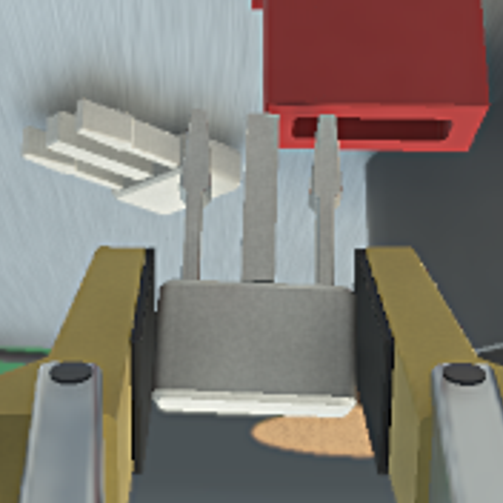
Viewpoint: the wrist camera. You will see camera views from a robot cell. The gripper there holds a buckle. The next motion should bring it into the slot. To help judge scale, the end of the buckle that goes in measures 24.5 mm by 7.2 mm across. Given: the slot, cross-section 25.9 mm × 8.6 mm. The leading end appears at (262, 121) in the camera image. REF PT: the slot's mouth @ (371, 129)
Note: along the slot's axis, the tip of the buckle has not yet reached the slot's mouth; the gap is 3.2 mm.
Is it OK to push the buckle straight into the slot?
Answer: No. Shift the buckle 17.2 mm right and 10.6 mm farther from the camera. Then slide it straight in.
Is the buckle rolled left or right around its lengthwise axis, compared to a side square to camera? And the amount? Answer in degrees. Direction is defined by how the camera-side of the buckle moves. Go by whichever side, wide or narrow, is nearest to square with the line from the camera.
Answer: right, 1°
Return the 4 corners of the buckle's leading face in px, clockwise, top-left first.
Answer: (191, 108), (335, 114), (331, 134), (192, 128)
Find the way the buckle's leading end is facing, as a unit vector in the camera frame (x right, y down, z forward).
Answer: [0.04, -0.92, 0.38]
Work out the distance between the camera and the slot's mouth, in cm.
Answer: 19.5 cm
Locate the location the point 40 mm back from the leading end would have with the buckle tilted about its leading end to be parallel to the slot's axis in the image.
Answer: (261, 377)
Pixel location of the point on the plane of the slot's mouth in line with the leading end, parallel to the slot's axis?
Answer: (262, 103)
